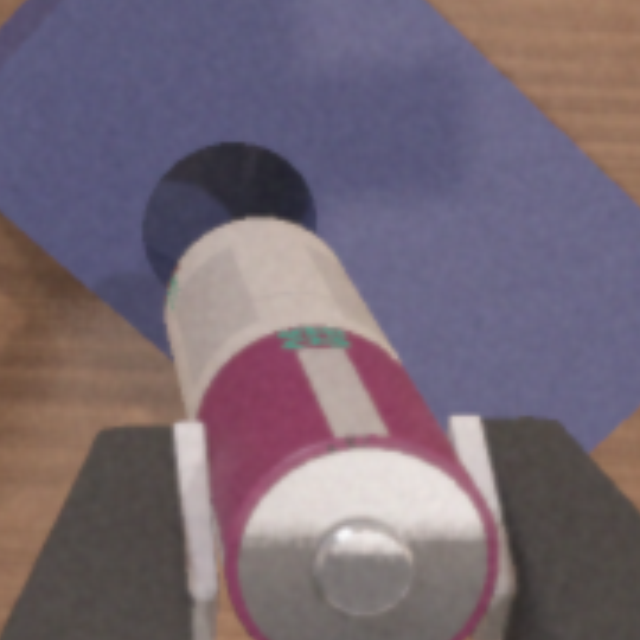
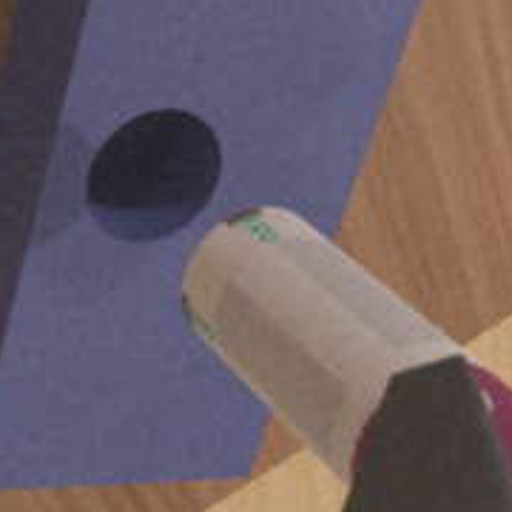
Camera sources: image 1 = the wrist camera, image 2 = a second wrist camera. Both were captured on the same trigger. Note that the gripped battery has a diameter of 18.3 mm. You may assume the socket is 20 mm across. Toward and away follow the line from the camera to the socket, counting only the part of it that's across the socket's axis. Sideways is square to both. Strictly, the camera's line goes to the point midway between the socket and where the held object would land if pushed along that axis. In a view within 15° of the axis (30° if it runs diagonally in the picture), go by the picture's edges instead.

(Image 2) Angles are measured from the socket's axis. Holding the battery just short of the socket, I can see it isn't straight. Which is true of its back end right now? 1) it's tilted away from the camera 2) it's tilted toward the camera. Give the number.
2
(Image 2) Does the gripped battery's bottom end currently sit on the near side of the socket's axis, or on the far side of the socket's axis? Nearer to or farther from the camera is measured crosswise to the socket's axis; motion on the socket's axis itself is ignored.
near side
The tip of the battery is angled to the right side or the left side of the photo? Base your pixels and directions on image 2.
It is angled to the left side.
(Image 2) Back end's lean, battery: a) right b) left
a
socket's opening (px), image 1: (229, 227)
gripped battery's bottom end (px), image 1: (256, 306)
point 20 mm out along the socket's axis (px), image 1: (261, 279)
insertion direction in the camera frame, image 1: [0.00, -0.32, 0.95]
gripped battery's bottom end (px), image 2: (249, 276)
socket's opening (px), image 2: (154, 177)
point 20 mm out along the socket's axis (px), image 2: (221, 250)
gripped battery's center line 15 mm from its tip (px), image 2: (312, 334)
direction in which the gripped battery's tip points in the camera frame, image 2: [-0.42, -0.48, 0.77]
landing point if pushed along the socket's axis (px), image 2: (148, 166)
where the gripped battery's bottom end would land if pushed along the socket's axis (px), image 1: (210, 228)
